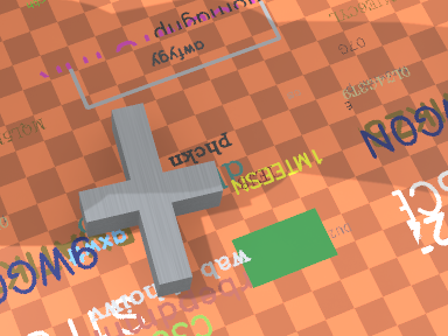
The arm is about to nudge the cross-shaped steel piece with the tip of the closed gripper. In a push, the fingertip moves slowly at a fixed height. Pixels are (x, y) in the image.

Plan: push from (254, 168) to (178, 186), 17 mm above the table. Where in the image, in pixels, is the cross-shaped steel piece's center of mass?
(150, 199)

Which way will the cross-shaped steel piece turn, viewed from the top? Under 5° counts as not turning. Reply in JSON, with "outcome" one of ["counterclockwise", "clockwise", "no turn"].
{"outcome": "no turn"}
